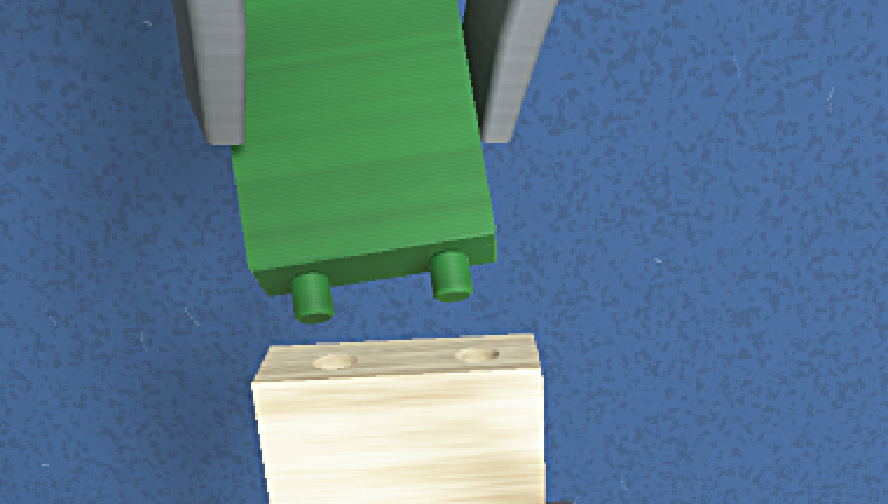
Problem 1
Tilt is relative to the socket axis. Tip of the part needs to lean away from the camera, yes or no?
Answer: Yes

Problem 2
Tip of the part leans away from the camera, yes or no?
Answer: No

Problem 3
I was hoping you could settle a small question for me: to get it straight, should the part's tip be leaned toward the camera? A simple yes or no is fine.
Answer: No

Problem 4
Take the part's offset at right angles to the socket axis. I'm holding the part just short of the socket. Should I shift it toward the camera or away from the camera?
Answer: I should shift it toward the camera.

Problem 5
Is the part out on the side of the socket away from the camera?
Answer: Yes

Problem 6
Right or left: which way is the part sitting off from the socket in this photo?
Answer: left

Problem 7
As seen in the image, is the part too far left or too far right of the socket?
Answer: Too far left

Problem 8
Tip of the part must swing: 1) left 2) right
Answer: 1

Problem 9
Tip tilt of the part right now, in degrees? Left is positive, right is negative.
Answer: -4°
